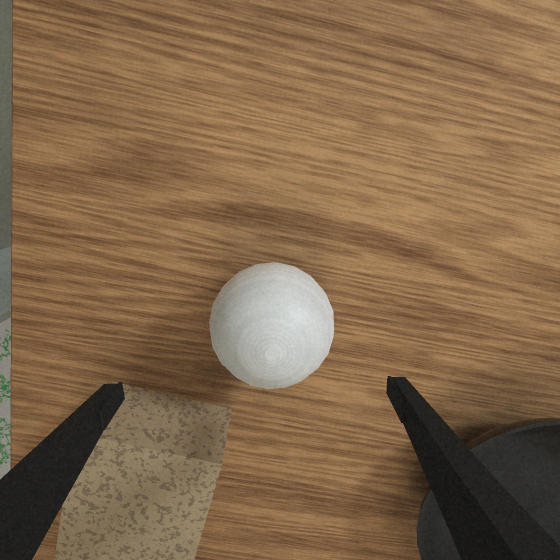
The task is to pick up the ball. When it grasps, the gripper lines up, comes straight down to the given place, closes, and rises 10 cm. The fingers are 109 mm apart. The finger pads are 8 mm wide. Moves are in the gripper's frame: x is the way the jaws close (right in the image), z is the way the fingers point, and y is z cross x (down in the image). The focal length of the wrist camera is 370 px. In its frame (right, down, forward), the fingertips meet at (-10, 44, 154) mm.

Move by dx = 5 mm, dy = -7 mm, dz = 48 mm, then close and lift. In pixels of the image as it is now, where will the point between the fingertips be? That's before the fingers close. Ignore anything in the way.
(269, 324)

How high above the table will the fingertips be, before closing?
41 mm

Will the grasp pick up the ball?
Yes
